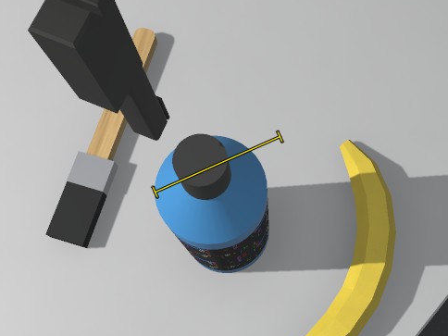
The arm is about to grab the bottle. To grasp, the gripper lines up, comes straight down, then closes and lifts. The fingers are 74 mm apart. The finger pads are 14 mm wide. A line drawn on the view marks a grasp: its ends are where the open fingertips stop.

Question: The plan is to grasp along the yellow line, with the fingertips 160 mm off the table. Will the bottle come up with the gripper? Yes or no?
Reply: Yes
